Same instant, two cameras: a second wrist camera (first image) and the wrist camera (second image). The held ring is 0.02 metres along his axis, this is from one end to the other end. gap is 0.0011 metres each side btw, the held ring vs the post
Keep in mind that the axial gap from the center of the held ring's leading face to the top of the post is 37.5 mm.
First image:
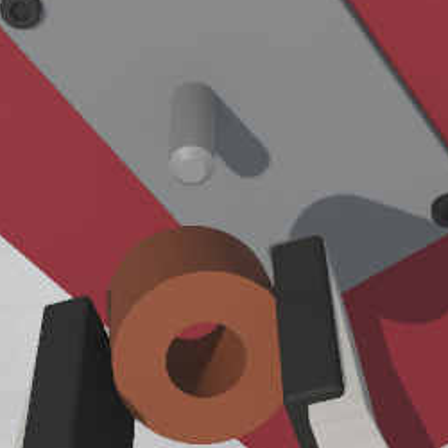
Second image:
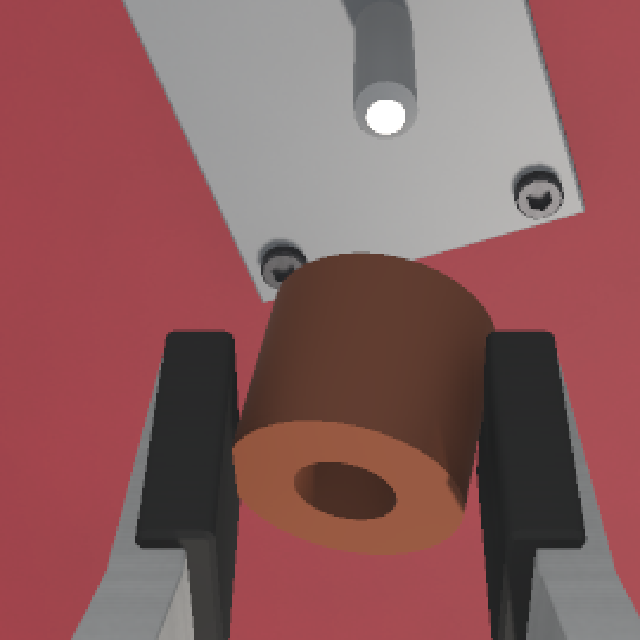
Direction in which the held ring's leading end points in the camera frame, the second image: [0.20, -0.83, 0.52]
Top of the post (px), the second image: (386, 116)
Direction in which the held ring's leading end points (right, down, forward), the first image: [-0.11, -0.39, 0.91]
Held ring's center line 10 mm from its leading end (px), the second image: (365, 408)
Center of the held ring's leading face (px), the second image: (385, 326)
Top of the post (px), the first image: (191, 171)
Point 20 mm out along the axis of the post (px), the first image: (191, 244)
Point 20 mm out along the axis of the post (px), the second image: (388, 210)
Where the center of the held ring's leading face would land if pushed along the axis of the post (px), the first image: (190, 157)
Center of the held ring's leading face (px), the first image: (189, 305)
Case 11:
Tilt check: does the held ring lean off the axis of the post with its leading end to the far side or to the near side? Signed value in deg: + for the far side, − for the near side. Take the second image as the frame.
-16
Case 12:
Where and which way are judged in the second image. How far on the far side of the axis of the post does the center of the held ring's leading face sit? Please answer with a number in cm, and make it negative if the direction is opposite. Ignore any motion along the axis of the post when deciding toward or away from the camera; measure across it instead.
0.23
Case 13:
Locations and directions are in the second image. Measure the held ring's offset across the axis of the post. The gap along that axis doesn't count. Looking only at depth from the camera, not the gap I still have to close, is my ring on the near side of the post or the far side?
It's on the far side.
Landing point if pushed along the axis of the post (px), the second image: (380, 134)
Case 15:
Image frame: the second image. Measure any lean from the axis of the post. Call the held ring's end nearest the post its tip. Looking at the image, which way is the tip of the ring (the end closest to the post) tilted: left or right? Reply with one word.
right
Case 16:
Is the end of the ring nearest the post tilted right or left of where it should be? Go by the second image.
right
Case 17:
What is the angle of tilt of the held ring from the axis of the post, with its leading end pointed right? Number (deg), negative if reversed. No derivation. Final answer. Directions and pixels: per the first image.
-6
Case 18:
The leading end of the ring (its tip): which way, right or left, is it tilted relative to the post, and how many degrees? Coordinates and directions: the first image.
Left, 6°
